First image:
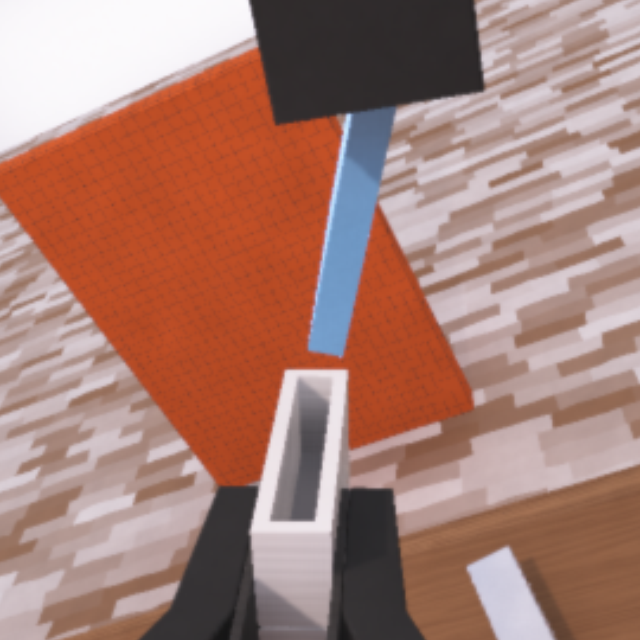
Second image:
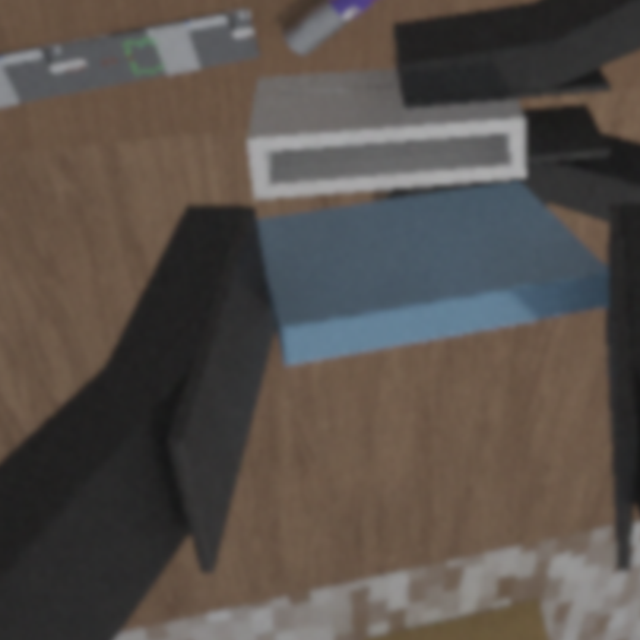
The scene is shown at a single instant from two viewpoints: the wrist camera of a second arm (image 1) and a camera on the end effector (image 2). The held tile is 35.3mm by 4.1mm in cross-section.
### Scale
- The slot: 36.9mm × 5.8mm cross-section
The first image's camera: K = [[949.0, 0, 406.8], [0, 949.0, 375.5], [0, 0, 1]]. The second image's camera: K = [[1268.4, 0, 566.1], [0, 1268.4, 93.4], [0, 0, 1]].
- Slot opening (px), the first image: (305, 440)
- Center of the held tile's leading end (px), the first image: (336, 271)
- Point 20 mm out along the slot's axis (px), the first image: (299, 314)
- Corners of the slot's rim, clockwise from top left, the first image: (297, 376), (333, 376), (315, 521), (269, 520)
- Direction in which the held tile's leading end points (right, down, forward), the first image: [-0.21, 0.76, 0.62]
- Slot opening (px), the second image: (390, 158)
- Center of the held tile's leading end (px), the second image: (390, 214)
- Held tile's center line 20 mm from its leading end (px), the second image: (421, 263)
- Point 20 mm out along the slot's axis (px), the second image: (394, 223)
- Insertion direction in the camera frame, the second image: [-0.15, -0.40, 0.90]
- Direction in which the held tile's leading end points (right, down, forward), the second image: [-0.31, -0.20, 0.93]
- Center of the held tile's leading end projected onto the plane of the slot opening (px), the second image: (385, 129)
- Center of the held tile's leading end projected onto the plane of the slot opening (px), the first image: (339, 439)
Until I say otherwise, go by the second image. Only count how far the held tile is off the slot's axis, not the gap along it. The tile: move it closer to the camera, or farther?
Farther
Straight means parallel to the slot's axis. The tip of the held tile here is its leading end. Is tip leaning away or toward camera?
away
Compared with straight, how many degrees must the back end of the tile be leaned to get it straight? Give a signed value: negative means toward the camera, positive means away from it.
+11°
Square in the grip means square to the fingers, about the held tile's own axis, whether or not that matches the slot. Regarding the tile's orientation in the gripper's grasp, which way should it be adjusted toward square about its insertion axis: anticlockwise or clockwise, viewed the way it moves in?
Clockwise
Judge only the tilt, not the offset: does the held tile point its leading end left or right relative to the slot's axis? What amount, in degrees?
Left, 9°
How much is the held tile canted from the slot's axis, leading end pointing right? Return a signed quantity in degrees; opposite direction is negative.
-9
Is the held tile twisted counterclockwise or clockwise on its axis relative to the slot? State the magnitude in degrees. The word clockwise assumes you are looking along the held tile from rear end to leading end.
0°
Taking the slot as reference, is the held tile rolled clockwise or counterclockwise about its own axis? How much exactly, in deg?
0°
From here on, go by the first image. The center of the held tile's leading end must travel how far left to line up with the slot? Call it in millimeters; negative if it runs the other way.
4.9
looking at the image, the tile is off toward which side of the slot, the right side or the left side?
the right side
